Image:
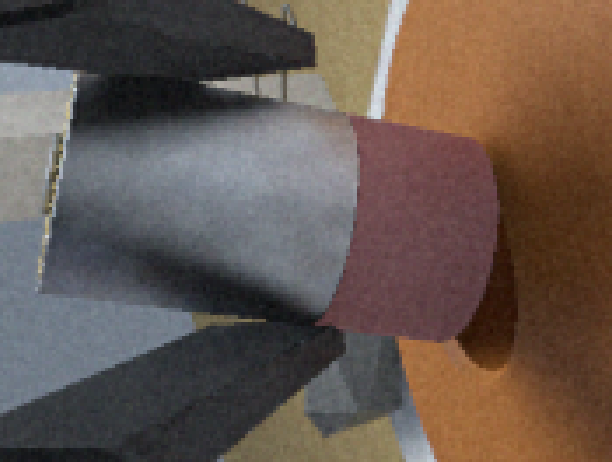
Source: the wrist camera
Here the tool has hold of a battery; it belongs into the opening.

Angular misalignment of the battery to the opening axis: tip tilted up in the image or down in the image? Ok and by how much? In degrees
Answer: 15° down

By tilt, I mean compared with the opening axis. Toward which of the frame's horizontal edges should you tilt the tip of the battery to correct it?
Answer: Toward the top edge

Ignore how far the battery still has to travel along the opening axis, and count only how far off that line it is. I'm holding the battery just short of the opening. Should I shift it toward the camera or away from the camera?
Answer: I should shift it away from the camera.

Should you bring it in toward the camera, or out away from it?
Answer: Out away from it
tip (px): [449, 238]
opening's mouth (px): [462, 273]
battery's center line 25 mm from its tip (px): [300, 214]
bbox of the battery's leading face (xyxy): [407, 137, 500, 342]
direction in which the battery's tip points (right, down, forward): [0.94, 0.17, 0.29]
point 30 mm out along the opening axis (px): [292, 297]
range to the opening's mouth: 15.8 cm
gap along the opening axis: 5.4 mm
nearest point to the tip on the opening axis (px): [433, 277]
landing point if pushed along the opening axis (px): [479, 234]
